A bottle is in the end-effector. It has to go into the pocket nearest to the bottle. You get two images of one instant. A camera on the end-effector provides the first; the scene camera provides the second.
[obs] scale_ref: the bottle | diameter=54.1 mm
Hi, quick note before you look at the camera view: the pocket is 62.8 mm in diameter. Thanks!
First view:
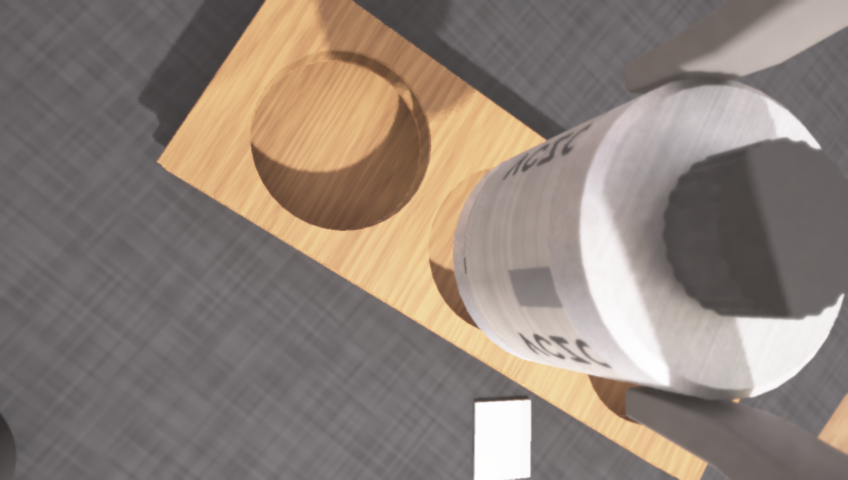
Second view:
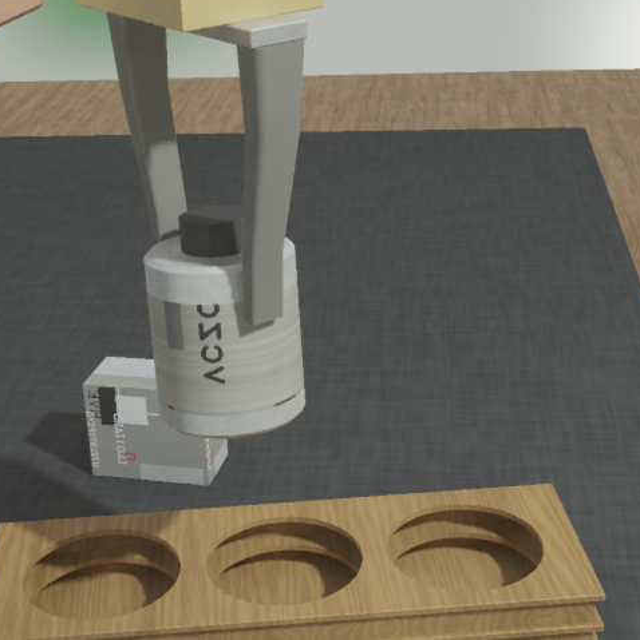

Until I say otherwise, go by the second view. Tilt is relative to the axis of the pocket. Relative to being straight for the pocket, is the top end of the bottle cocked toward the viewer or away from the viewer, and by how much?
Away from the viewer, 5°
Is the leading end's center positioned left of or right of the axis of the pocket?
Left
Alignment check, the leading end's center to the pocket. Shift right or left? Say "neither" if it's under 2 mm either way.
Right
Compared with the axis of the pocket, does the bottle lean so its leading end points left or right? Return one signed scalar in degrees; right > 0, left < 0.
1
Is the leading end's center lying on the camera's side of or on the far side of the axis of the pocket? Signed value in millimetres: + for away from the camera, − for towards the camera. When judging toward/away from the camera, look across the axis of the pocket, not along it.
-11
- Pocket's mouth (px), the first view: (510, 249)
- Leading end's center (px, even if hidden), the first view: (549, 256)
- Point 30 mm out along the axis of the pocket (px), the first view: (545, 251)
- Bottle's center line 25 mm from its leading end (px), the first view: (603, 249)
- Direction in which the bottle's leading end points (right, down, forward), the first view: [-0.29, 0.08, 0.95]
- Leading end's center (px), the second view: (232, 411)
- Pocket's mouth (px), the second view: (284, 558)
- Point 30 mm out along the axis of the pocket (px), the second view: (280, 493)
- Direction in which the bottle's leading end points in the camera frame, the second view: [0.07, 0.95, 0.29]
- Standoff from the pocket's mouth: 73 mm
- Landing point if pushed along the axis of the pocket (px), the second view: (244, 576)
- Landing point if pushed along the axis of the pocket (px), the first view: (460, 251)
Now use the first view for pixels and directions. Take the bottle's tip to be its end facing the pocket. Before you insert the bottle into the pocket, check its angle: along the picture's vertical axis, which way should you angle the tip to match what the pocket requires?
Up
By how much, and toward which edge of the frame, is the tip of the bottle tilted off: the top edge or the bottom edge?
5° toward the bottom edge
